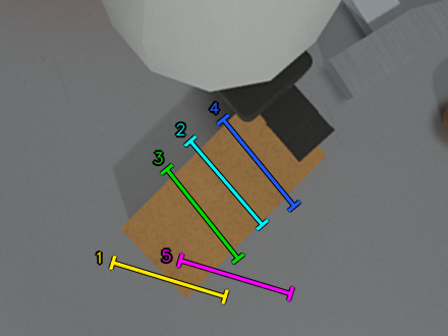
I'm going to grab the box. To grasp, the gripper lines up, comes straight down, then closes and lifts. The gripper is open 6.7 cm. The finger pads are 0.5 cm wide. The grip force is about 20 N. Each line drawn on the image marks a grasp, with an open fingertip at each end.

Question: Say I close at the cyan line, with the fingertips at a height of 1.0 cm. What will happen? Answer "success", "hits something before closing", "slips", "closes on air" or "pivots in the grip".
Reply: success
